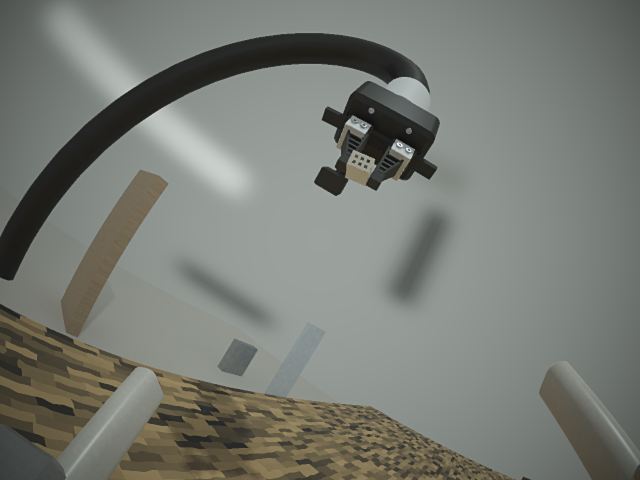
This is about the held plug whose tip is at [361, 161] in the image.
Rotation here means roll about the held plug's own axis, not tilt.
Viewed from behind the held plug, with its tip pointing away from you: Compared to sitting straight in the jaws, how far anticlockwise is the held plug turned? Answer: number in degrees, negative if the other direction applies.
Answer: -5
